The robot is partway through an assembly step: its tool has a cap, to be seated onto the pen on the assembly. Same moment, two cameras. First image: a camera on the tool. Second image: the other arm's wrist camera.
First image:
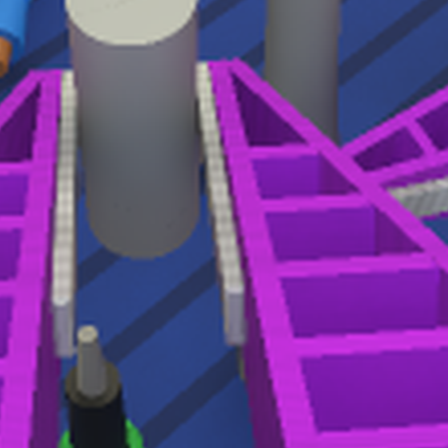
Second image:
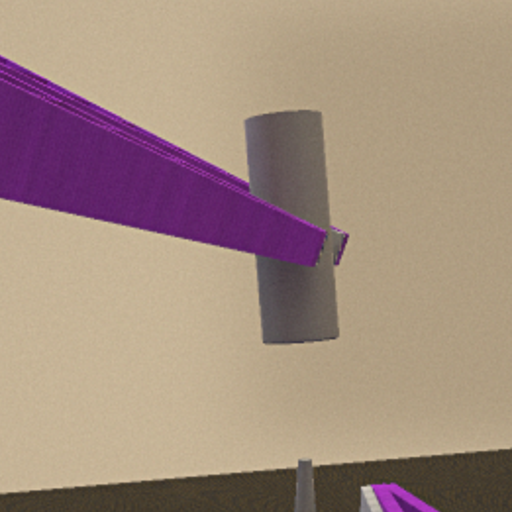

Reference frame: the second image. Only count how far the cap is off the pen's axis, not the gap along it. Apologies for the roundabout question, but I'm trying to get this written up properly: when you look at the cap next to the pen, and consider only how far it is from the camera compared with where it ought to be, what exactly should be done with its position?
Move it farther from the camera
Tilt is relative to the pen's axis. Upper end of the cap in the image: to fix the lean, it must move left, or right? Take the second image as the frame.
right
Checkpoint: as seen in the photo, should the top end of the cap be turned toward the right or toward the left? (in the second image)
right
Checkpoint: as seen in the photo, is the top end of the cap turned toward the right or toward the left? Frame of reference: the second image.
left
